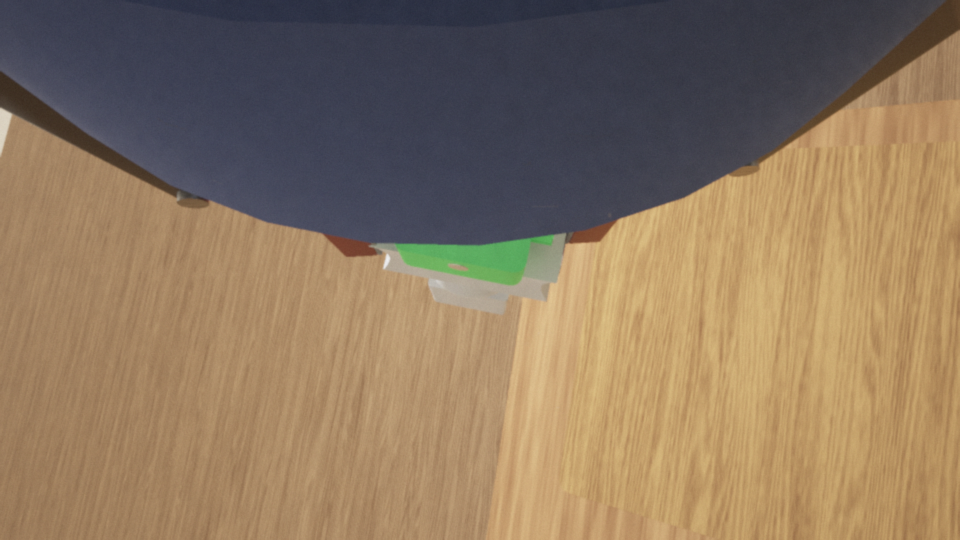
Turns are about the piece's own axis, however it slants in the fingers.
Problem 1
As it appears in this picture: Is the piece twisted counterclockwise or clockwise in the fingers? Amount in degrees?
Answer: clockwise, 15°
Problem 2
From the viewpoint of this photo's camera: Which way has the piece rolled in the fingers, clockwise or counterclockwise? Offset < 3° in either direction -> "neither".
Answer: clockwise
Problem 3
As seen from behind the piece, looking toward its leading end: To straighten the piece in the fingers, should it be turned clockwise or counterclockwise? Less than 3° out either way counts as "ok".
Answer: counterclockwise
